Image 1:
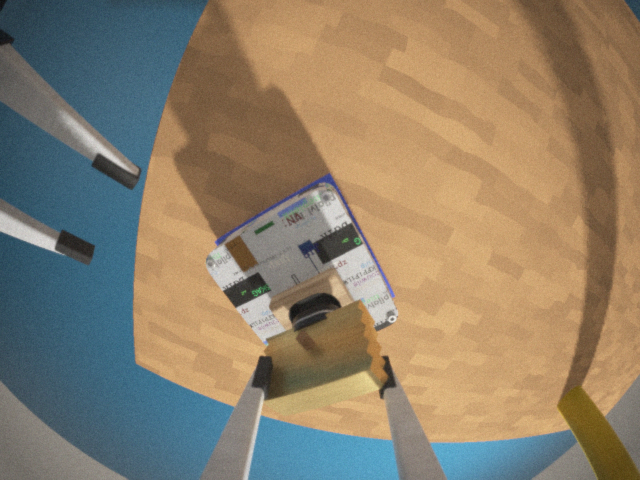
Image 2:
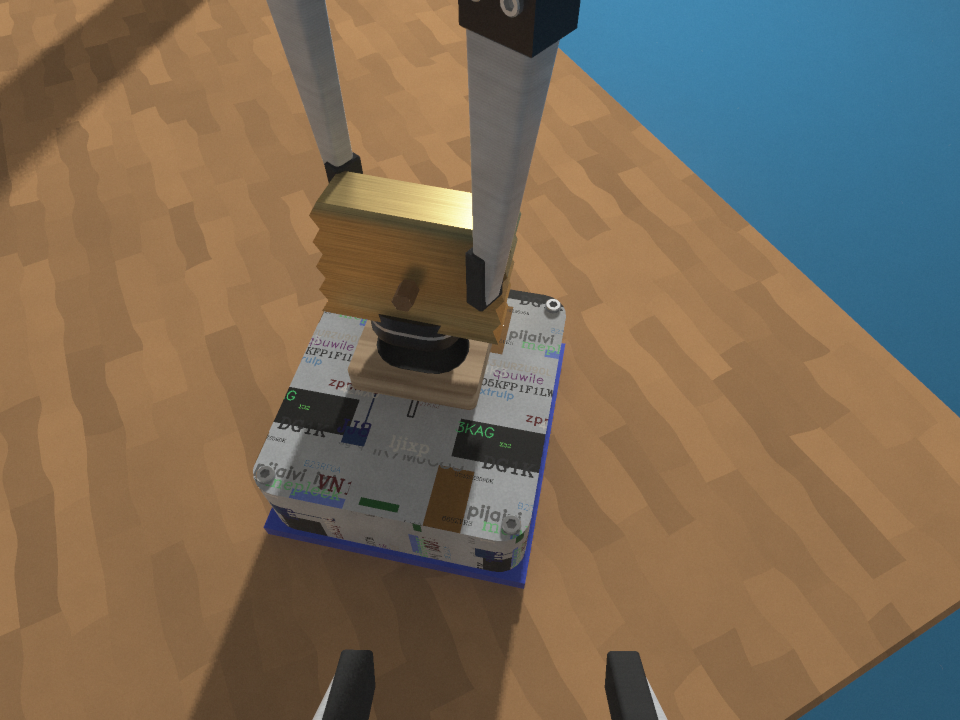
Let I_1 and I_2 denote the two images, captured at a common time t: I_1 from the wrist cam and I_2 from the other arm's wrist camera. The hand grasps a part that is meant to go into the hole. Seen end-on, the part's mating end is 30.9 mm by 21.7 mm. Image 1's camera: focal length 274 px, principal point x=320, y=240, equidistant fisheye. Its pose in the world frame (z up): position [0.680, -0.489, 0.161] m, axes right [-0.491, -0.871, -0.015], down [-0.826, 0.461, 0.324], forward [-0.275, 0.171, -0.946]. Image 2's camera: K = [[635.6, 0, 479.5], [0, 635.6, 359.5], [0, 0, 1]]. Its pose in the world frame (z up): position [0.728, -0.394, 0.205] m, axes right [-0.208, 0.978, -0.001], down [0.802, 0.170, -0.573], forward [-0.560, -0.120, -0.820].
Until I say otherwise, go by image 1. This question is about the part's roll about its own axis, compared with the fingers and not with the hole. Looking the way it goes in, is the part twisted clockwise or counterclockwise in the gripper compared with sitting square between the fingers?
It's twisted counterclockwise in the gripper.
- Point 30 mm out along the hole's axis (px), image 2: x=415, y=286
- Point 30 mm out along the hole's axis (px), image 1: x=313, y=346

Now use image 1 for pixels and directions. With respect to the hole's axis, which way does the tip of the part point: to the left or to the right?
Left

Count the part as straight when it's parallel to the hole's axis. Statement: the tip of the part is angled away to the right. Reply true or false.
false
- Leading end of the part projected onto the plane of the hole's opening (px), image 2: x=418, y=340
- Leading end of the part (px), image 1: x=318, y=320
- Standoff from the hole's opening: 0.0070 m
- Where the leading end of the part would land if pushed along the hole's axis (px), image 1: x=318, y=313
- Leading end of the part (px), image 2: x=416, y=327

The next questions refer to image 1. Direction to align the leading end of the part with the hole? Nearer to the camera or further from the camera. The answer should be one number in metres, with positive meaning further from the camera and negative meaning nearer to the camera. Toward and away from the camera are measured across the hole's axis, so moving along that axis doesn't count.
0.0000
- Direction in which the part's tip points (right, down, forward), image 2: [-0.08, 0.69, 0.72]

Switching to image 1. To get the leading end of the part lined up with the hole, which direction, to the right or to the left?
Left

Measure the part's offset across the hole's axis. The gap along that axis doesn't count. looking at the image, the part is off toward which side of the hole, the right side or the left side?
the right side
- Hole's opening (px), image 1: x=314, y=313
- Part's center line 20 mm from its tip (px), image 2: x=417, y=281
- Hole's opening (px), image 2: x=423, y=343

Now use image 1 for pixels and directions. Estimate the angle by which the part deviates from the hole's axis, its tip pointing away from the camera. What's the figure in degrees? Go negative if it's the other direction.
-10

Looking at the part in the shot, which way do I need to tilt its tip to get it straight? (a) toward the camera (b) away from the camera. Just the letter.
b

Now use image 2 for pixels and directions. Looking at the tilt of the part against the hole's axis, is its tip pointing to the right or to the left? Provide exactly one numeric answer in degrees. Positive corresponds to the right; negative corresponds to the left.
-6

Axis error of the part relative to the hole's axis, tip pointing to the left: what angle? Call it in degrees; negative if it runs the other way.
6
